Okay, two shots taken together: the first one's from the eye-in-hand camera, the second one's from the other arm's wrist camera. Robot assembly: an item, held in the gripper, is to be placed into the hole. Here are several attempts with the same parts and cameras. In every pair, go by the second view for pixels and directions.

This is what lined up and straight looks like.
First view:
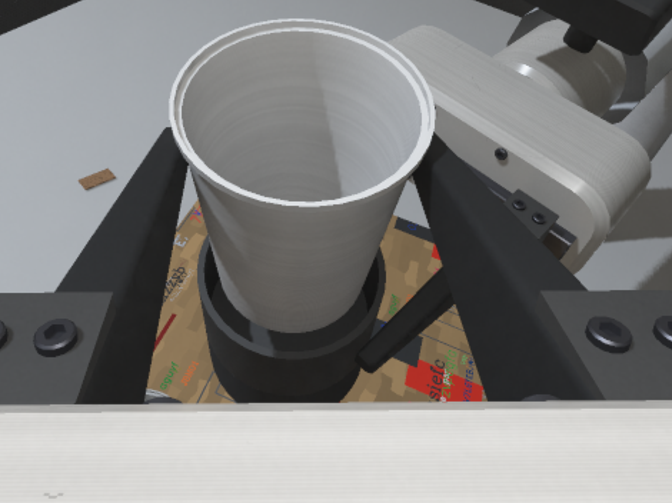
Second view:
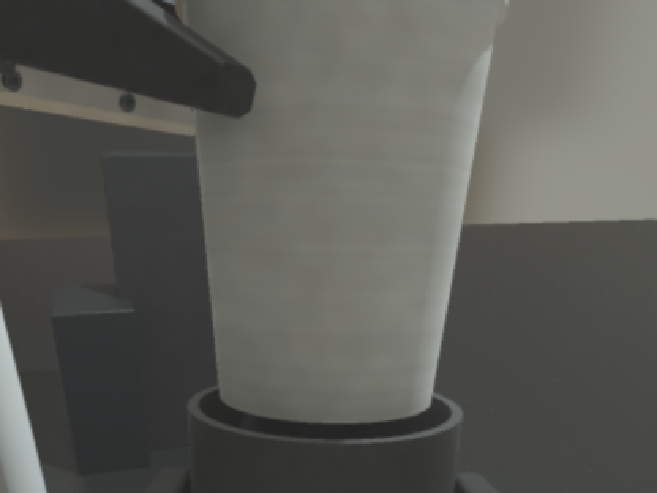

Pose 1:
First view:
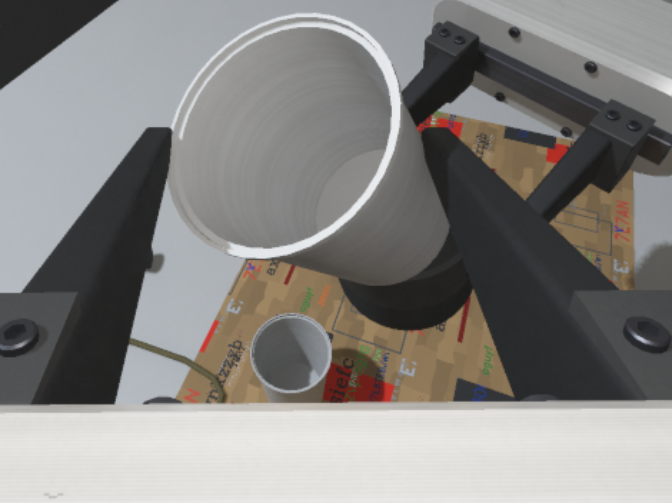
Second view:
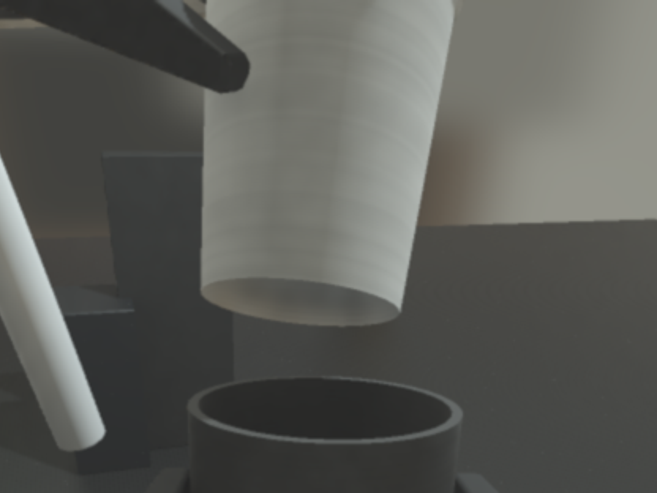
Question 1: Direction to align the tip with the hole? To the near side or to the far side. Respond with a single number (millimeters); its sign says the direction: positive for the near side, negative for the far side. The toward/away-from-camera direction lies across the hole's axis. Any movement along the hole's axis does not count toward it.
14
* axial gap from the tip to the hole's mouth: 19 mm

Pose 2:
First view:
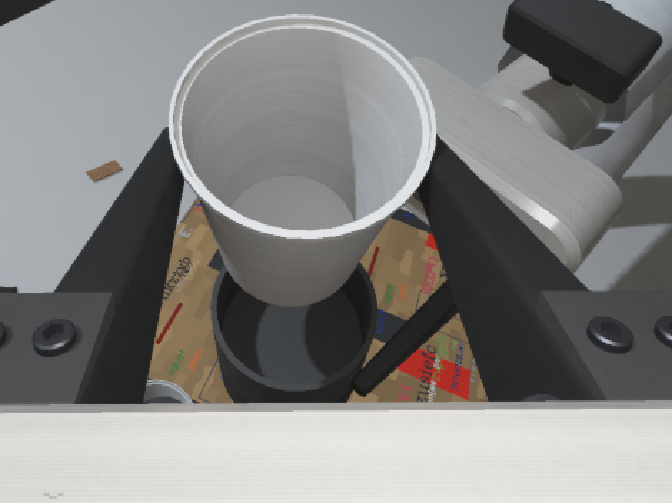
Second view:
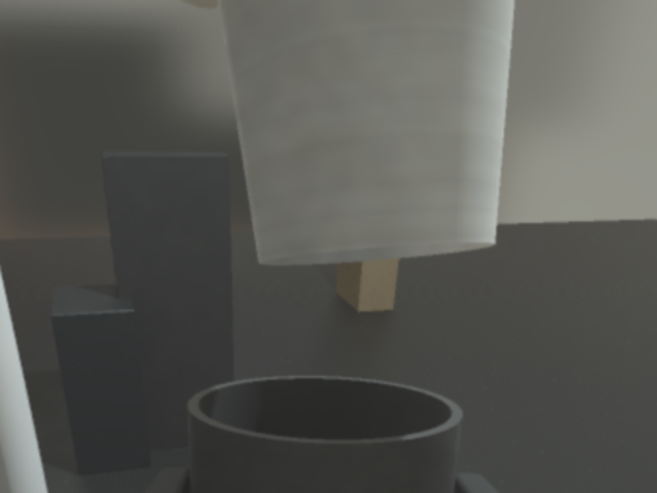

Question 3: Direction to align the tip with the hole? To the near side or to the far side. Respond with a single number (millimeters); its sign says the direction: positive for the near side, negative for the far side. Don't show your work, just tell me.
-4
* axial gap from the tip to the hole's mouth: 31 mm

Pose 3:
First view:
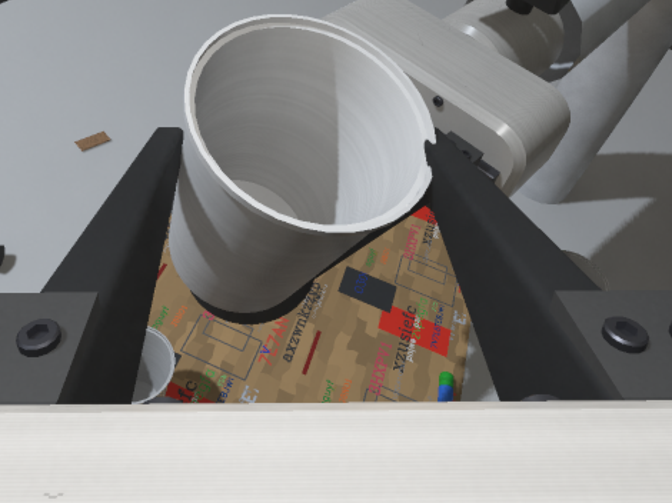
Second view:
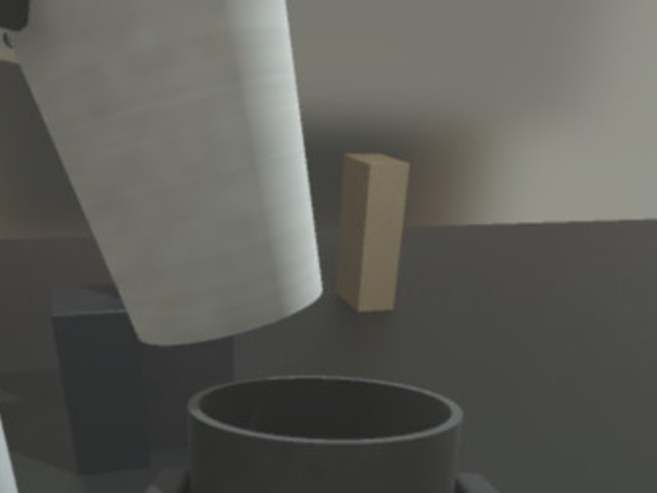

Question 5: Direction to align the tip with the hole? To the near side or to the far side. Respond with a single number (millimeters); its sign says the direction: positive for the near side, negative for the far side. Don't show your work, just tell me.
23
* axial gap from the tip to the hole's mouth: 17 mm

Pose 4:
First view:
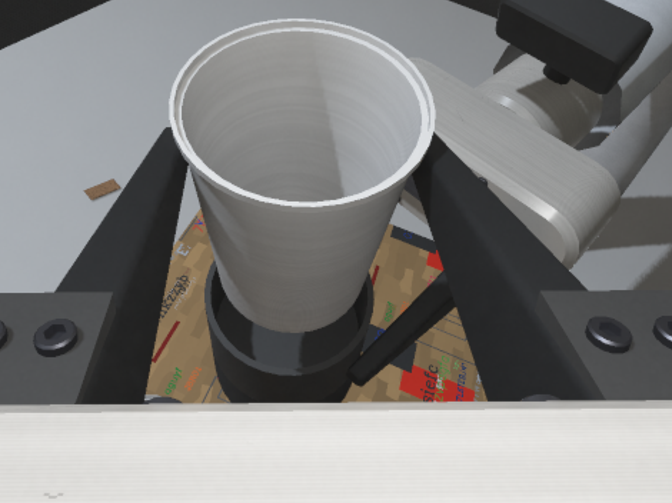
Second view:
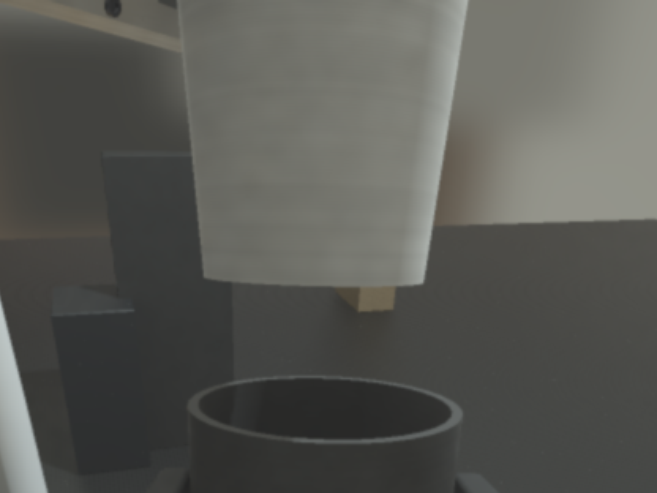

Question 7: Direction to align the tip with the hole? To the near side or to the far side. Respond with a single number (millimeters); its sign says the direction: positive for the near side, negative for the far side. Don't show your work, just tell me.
3
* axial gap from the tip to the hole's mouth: 26 mm

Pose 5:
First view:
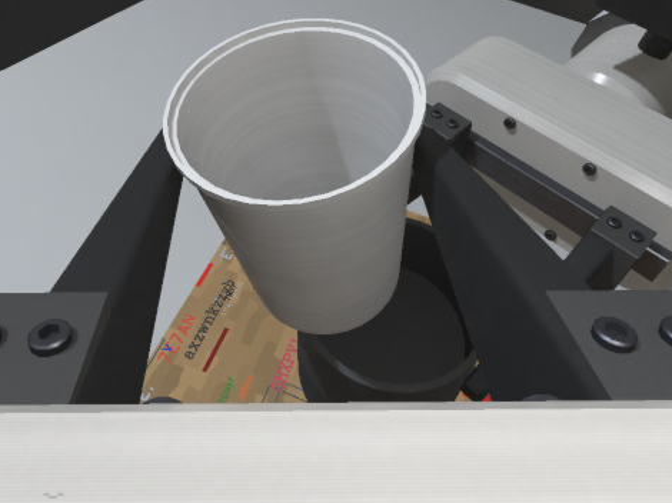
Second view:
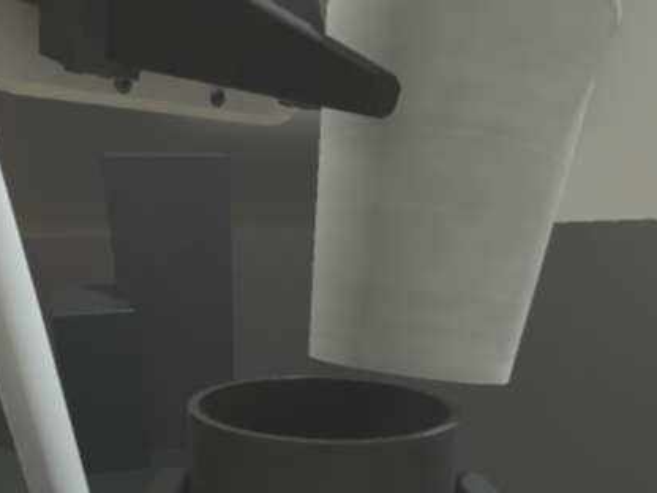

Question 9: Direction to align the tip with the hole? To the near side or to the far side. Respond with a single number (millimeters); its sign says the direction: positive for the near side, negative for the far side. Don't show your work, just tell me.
12
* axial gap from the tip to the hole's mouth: 6 mm
